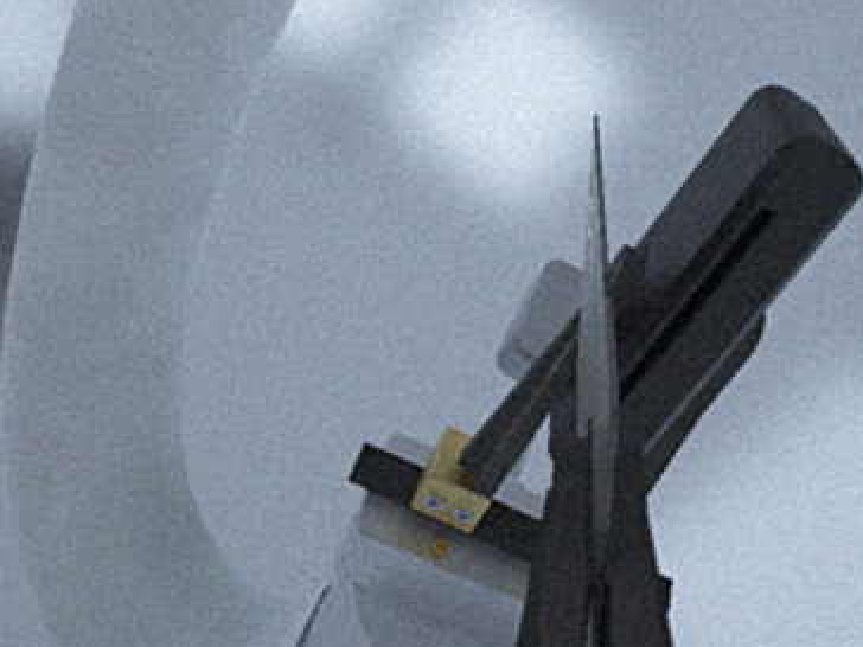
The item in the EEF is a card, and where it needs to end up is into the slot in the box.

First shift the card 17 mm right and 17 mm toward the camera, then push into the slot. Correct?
No. That move goes the wrong way. Roll the card 31° clockwise, as seen from its back end. Move the card 17 mm right and 17 mm away from the camera. Then slide it straight in.
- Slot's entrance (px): (682, 319)
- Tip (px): (587, 249)
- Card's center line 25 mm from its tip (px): (588, 317)
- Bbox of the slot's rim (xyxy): [596, 207, 775, 422]
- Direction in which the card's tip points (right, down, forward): [0.02, -0.32, 0.95]
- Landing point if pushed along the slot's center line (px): (587, 247)
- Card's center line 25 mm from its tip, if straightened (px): (586, 316)
